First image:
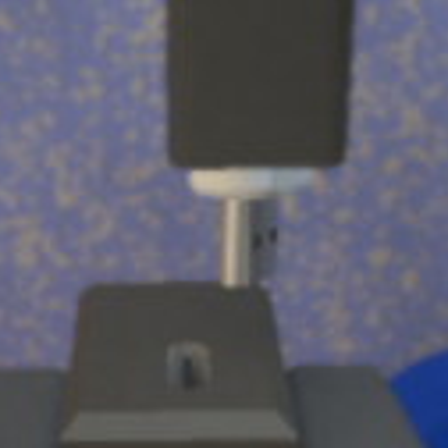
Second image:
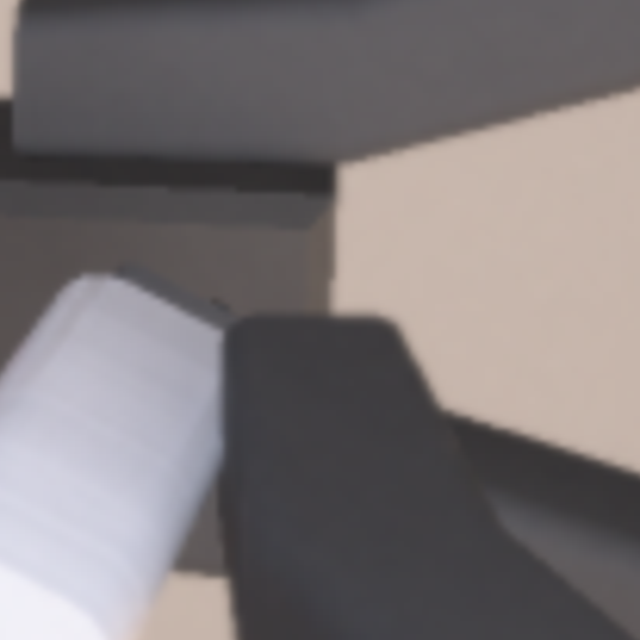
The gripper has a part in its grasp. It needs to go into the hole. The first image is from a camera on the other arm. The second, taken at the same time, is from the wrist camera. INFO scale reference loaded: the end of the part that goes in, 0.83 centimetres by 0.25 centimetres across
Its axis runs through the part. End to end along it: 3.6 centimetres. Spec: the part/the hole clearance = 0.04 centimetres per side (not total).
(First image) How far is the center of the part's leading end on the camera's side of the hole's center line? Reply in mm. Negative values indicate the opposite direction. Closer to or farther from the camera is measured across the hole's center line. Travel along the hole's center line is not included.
+1.6

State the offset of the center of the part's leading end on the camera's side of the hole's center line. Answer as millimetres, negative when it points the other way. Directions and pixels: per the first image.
+1.6

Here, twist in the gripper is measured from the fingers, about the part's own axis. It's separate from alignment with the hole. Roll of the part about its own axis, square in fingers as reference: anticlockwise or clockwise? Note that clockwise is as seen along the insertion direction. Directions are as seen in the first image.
Clockwise

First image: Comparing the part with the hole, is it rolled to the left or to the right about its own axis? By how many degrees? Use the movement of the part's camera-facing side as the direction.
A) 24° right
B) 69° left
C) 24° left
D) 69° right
C

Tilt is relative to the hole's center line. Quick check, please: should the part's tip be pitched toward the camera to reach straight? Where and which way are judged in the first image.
No
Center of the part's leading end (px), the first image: (248, 280)
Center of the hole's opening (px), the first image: (188, 365)
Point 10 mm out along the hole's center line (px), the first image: (188, 245)
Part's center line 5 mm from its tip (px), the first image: (250, 215)
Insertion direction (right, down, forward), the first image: [0.01, 0.95, 0.32]
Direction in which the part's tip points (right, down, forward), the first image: [-0.02, 0.99, 0.17]
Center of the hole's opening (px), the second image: (158, 323)
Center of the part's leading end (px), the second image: (180, 307)
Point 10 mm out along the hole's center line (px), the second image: (143, 399)
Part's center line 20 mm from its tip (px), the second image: (84, 467)
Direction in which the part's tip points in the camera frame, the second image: [0.25, -0.31, 0.92]
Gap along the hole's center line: 7.7 mm
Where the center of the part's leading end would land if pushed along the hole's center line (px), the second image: (190, 252)
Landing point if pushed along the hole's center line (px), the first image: (247, 373)
